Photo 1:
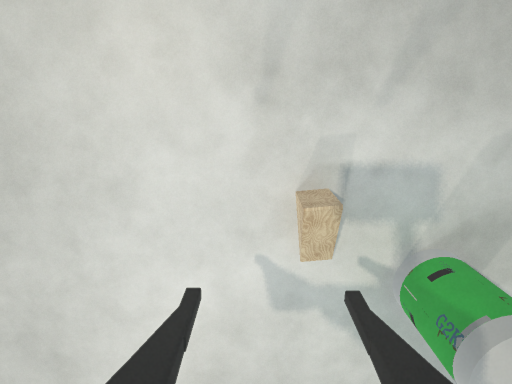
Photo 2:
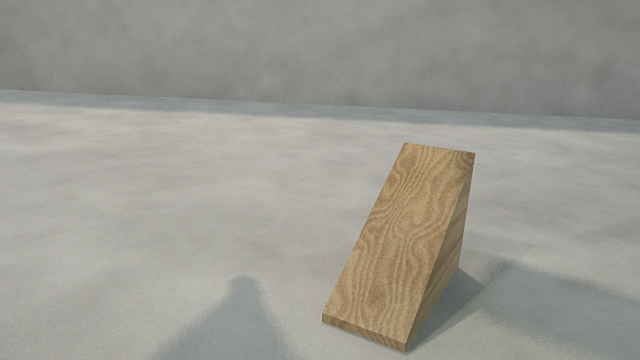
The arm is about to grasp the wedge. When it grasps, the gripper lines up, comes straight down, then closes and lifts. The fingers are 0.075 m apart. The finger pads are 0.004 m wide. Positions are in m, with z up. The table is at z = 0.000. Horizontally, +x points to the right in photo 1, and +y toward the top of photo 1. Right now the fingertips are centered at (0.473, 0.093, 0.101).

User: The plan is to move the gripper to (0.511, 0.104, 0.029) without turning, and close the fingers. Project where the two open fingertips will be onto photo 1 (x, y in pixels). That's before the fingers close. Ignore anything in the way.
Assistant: (269, 225) and (371, 227)

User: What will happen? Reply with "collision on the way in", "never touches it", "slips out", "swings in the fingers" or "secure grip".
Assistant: secure grip
